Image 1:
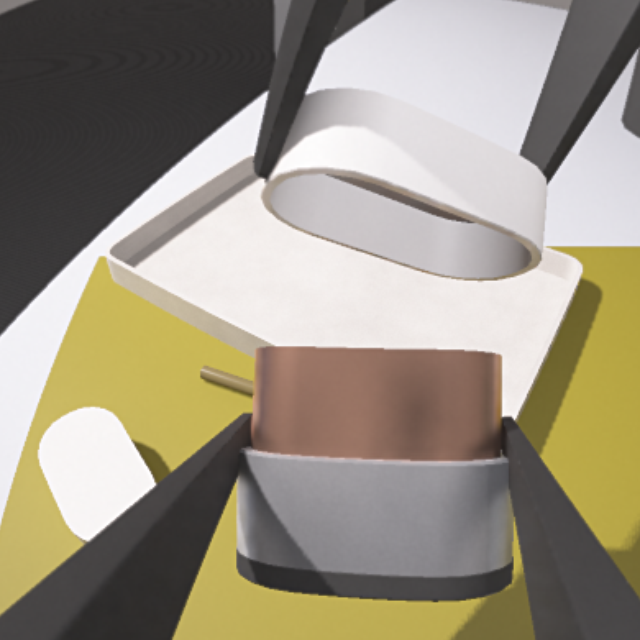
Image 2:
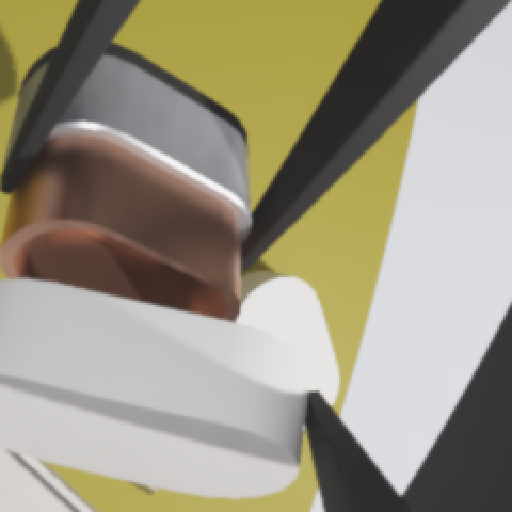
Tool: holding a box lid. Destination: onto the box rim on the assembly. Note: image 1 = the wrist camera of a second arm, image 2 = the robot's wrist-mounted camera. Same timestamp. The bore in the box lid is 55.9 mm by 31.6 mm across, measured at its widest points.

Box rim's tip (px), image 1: (377, 355)
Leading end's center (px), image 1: (404, 234)
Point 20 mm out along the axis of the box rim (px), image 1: (380, 267)
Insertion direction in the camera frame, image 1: [-0.02, 0.97, -0.23]
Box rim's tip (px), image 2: (123, 289)
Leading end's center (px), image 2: (135, 354)
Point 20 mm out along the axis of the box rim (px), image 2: (117, 376)
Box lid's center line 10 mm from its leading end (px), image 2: (122, 406)
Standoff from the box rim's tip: 23.1 mm
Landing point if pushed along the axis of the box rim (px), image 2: (141, 245)
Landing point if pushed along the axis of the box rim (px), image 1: (401, 348)
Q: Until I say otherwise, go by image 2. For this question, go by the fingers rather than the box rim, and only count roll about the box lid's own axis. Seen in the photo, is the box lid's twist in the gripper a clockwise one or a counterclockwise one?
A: It's a clockwise twist.
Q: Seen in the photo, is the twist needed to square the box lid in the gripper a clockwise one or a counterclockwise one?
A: It's a counterclockwise twist.
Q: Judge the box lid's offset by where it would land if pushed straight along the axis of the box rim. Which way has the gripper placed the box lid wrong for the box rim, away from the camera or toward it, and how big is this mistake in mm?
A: Toward the camera, 15.8 mm.
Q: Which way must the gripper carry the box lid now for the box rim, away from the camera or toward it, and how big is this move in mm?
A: Away from the camera, 15.8 mm.
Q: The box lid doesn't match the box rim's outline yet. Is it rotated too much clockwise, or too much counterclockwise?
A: It's rotated too much counterclockwise.
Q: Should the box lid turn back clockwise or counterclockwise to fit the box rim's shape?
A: clockwise
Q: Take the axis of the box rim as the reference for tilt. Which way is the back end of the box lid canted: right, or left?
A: It's canted left.
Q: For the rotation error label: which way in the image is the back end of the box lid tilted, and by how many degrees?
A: Left, 8.8°
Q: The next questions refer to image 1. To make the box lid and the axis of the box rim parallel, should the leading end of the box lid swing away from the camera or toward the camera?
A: Away
